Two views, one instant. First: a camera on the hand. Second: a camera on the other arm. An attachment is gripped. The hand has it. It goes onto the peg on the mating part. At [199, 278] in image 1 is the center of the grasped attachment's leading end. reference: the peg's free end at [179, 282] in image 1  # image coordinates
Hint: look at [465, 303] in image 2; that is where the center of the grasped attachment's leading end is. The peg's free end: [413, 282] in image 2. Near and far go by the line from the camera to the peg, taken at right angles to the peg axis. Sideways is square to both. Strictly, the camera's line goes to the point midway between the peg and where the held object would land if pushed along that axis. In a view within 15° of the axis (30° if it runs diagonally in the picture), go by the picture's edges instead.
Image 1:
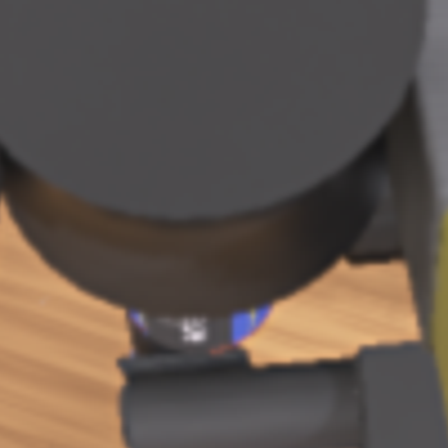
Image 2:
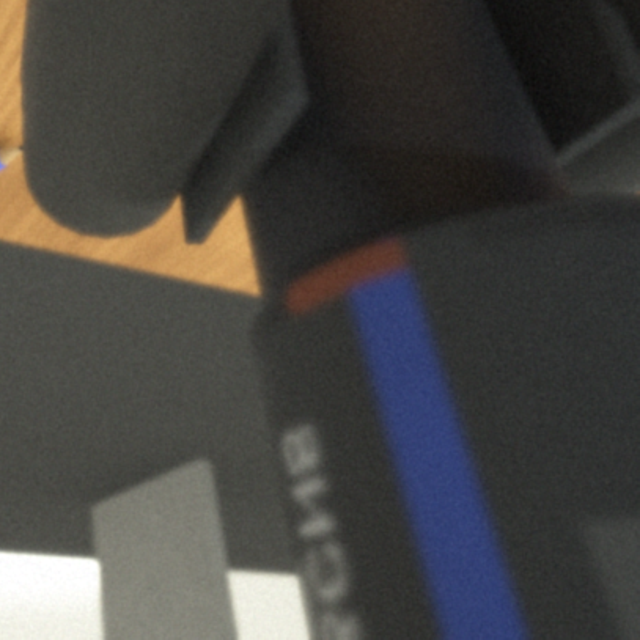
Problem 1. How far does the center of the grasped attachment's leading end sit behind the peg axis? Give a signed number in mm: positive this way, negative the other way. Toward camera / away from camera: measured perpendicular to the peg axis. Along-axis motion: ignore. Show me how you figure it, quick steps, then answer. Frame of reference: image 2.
Image 2: leading end at [465, 303], peg at [413, 282]
Image 1: leading end at [199, 278], peg at [179, 282]
Let g be the gap along the axis, d the offset away from image 2's camera, and s the offset to the right in image 2
s ≈ 1.9 mm
In image 2 it looks 1.5 mm out along the axis: 0.93 g + 0.38 d - 0.01 s = 1.5
In image 1 it looks 2.7 mm across the axis (right is positive): -0.83 d + 0.56 s = 2.7
Solving: g = 2.4 mm, d = -2.0 mm
Final answer: -2.0
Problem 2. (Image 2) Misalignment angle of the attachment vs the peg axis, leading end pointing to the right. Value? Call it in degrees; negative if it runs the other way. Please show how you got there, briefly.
Leading end at [465, 303]
10 mm back along its center line: [539, 512]
If it were straight, that would be at [539, 511]
The difference has a component of 0.1 px to the left
At about 27.87 px/mm, that's 0.1 / 27.87 = 0.0 mm
Its rear end leans asin(0.0 / 10) = 0° that way
Final answer: 0
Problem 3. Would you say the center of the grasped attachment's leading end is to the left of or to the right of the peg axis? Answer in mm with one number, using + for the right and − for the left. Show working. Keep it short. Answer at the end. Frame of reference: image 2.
Leading end at [465, 303], peg at [413, 282]
Gap along the axis ≈ 2.5 mm
Pushed straight on, it lands at [449, 259]
Its miss has a component of 42.0 px to the right
Scale that way ≈ 21.93 px/mm
Offset = 42.0 / 21.93 = 1.9 mm
Final answer: 1.9
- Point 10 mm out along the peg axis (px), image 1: [177, 257]
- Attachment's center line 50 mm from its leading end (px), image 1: [192, 121]
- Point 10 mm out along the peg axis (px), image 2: [473, 468]
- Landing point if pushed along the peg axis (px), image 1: [200, 284]
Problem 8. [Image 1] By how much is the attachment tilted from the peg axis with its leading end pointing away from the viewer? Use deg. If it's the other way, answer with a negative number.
0
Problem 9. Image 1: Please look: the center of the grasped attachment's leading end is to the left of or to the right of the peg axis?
Right
